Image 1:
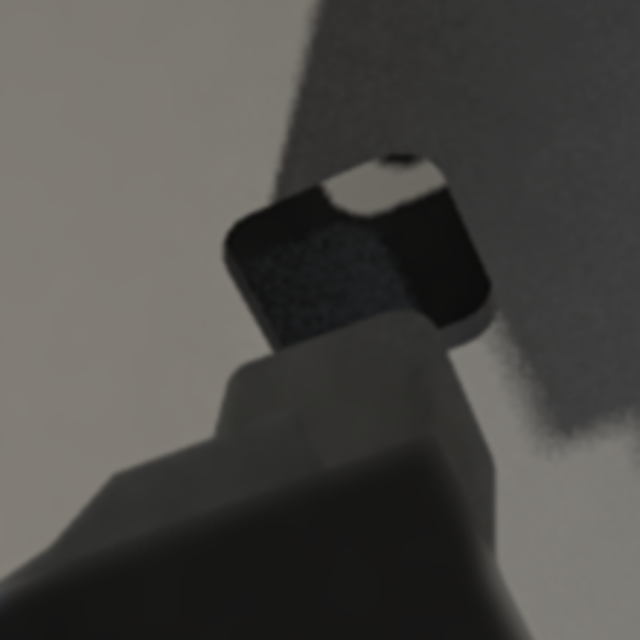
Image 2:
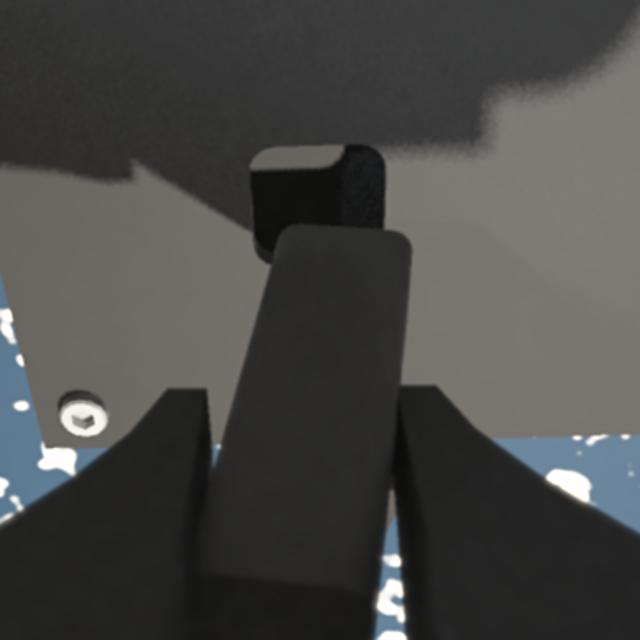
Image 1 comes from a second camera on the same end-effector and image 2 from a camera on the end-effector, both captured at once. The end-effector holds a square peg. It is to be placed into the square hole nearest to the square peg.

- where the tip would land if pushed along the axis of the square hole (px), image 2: (339, 221)
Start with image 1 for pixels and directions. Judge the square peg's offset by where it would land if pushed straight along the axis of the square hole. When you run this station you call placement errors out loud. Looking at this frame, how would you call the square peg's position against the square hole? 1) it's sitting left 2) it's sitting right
1
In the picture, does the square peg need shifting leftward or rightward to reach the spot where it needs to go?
It needs shifting rightward.
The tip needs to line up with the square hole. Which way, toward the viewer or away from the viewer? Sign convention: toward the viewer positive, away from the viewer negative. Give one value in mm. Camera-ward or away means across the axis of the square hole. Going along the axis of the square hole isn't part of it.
+2
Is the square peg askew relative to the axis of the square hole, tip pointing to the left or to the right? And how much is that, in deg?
right, 6°
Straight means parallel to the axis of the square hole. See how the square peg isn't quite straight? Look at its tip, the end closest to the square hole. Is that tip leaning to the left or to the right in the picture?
Right
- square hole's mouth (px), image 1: (361, 280)
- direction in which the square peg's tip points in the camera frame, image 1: [0.10, -0.55, 0.83]
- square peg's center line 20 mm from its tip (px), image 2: (313, 447)
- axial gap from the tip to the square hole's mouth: 11 mm
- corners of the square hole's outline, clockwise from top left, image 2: (247, 148), (387, 143), (383, 263), (254, 267)
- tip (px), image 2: (344, 282)
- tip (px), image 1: (360, 431)
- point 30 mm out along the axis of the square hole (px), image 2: (327, 418)
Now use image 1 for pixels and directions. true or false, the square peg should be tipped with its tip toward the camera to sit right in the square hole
true
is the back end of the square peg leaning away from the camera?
no
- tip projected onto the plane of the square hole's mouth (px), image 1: (351, 318)
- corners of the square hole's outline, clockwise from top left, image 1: (205, 232), (425, 137), (511, 326), (303, 407)
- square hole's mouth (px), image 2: (318, 208)
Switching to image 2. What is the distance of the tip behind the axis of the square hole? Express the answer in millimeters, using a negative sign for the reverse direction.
+2
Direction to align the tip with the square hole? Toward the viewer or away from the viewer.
toward
